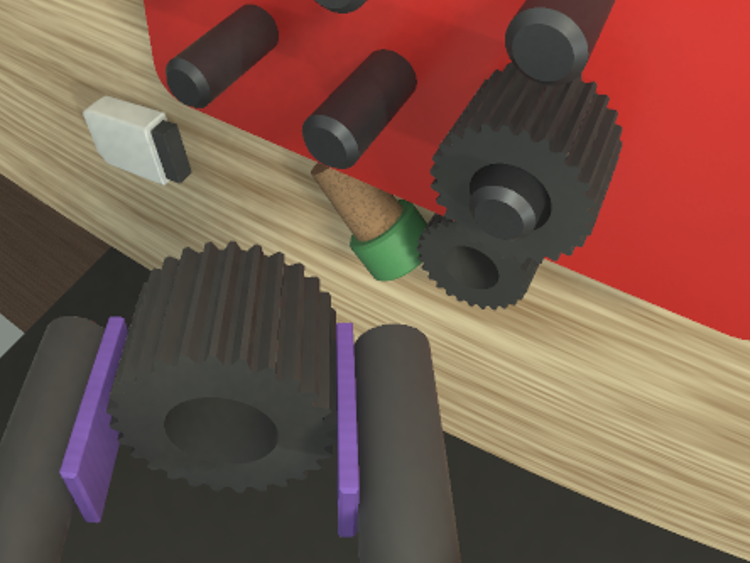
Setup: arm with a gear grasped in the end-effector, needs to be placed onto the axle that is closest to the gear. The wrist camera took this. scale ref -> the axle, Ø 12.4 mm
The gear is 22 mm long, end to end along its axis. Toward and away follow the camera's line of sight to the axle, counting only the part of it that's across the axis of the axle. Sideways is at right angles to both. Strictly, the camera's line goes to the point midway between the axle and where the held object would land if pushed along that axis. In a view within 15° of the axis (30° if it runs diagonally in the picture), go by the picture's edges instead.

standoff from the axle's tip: 36.4 mm
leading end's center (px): (236, 319)
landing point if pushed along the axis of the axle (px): (350, 180)
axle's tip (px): (325, 147)
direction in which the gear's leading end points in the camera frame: [-0.01, -0.50, 0.87]
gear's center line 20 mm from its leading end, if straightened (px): (158, 413)
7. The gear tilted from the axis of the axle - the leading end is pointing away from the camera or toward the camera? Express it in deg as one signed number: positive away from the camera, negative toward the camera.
26
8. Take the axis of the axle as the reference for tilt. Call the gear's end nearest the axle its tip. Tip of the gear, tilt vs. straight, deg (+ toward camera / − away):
-26°
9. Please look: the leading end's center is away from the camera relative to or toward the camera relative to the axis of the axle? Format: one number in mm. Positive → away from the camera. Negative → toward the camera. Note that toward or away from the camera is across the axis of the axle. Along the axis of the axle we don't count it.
2.4
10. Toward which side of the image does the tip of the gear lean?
Left
